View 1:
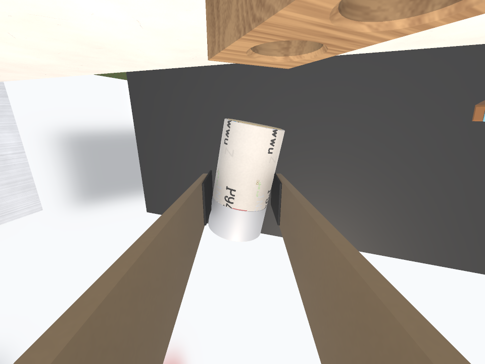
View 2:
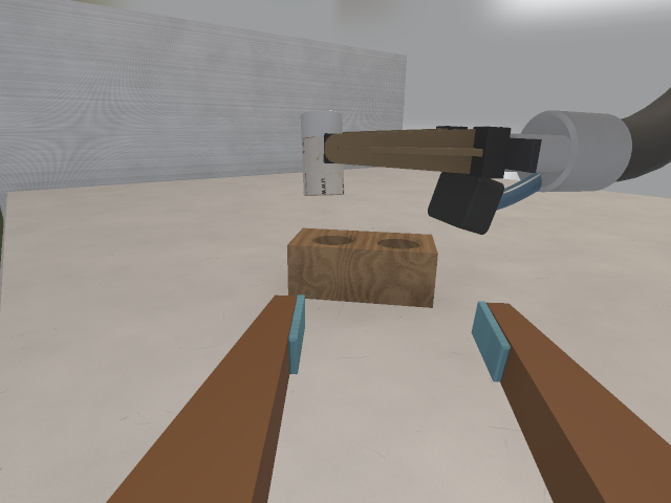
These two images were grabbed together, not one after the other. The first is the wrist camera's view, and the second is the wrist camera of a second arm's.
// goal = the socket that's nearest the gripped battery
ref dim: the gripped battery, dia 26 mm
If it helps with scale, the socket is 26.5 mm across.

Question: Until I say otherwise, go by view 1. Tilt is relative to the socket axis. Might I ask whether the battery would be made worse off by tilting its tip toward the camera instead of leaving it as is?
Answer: No
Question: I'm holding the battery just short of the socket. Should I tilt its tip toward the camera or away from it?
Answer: Toward the camera.
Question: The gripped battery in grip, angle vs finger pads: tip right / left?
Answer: right
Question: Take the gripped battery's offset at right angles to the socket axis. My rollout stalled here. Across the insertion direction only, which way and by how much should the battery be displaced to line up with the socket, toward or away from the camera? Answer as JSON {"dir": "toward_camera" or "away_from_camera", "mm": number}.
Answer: {"dir": "toward_camera", "mm": 1}
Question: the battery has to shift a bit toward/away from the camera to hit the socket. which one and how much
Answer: toward, 1 mm
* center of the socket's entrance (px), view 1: (285, 52)
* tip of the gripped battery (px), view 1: (254, 123)
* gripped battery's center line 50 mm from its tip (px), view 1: (234, 227)
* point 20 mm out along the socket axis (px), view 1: (282, 108)
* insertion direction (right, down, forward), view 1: [0.00, -0.95, -0.30]
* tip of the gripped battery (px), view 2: (324, 195)
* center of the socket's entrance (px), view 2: (332, 238)
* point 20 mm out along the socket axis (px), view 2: (333, 207)
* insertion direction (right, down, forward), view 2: [-0.01, 0.95, 0.30]
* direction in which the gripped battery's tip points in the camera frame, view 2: [0.03, 0.99, 0.13]
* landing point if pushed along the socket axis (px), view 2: (323, 234)
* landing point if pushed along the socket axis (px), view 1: (256, 54)
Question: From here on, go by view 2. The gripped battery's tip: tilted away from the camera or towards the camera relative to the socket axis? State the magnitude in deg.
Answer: towards, 10°
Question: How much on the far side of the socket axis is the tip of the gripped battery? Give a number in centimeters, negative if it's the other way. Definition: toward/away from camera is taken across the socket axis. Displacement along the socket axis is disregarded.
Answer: 1.0
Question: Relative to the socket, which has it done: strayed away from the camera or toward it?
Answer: away
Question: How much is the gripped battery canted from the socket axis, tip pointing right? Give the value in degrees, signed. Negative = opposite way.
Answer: 3
